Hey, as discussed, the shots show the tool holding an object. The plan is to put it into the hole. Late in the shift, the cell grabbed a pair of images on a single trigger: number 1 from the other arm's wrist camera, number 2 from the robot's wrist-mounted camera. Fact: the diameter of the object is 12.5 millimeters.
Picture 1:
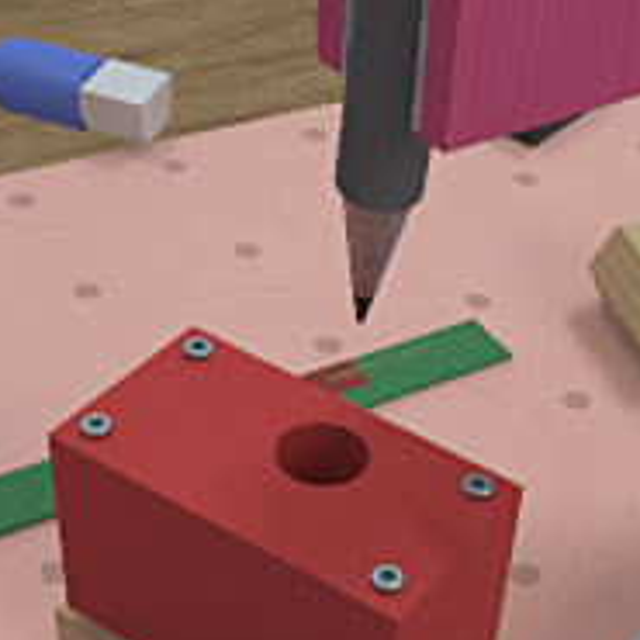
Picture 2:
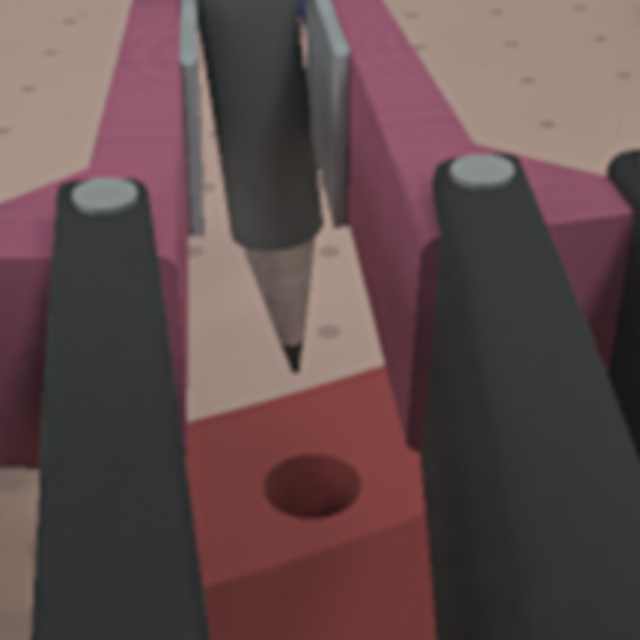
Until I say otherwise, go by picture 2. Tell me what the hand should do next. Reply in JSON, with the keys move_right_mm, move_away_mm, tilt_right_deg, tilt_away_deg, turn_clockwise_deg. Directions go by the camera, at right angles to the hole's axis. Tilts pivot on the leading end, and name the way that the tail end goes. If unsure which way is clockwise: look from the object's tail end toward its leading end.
{"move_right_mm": 3.0, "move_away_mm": 3.6, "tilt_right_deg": 6, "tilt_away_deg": 0, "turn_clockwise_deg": 0}

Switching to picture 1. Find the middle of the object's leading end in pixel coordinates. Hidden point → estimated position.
(360, 321)

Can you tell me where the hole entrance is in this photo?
(322, 453)

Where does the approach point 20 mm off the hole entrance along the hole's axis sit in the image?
(327, 354)

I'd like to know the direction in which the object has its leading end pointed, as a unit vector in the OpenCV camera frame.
[-0.15, 0.61, 0.78]

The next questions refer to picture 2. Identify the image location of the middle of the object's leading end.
(295, 371)

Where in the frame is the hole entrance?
(312, 485)

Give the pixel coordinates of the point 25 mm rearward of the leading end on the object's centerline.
(277, 225)

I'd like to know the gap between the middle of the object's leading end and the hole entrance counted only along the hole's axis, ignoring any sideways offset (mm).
27

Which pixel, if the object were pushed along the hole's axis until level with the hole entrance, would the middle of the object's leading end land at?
(292, 501)

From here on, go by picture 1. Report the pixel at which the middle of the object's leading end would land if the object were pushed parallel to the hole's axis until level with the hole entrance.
(350, 458)
